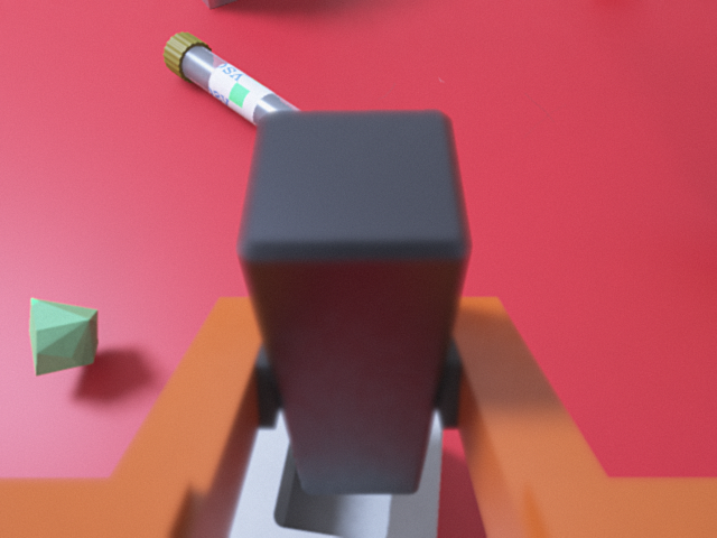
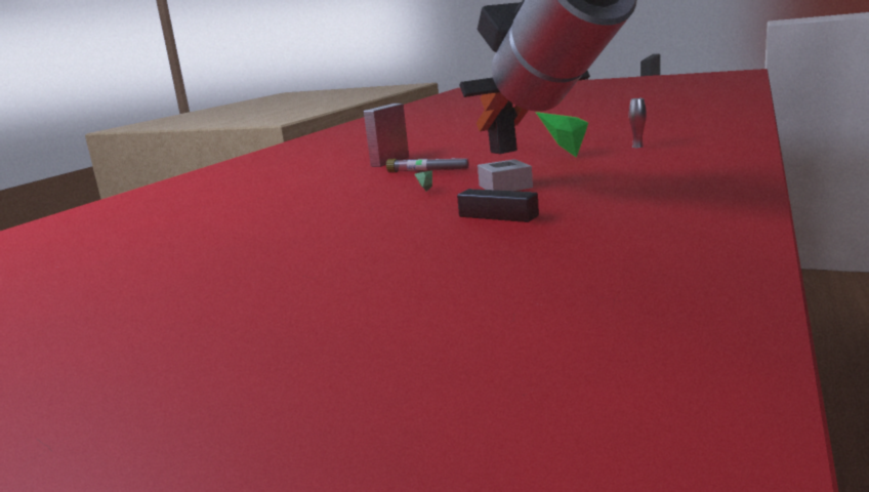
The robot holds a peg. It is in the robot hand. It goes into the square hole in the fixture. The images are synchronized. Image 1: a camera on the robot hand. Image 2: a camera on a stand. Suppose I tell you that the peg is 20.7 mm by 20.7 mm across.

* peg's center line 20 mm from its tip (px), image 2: (501, 131)
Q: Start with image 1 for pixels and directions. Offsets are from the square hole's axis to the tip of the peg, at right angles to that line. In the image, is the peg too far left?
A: No
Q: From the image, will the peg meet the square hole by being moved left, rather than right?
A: Yes
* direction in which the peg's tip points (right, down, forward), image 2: [0.13, 0.96, 0.25]
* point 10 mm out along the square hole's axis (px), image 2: (501, 154)
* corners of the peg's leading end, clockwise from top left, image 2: (491, 153), (507, 149), (516, 151), (500, 154)
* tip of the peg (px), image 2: (503, 152)
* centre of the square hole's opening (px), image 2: (502, 164)
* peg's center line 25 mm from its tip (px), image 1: (359, 376)
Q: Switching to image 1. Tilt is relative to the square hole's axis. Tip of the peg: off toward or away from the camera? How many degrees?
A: Toward, 4°
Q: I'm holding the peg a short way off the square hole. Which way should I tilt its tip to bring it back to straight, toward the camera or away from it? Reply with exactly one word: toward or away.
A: away
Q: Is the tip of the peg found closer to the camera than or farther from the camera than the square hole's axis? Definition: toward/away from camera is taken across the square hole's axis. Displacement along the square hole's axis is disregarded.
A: farther
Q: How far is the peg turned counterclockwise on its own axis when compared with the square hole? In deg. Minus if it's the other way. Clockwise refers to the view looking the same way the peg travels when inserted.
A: 8
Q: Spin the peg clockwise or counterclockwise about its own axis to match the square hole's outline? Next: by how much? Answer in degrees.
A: 8° clockwise
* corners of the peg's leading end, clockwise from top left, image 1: (314, 395), (406, 394), (412, 489), (309, 490)
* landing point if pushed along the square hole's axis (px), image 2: (504, 163)
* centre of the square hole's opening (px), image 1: (337, 475)
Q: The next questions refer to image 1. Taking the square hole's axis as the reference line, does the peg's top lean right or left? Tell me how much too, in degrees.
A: 1° left
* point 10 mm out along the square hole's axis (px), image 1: (336, 460)
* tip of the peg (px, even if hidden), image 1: (360, 439)
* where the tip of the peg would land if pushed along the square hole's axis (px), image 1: (360, 458)
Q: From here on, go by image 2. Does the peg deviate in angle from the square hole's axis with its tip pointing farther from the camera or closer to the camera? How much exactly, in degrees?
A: 3° closer
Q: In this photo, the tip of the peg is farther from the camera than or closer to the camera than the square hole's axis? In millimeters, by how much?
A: 5 mm farther
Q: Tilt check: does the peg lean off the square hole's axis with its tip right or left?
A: right
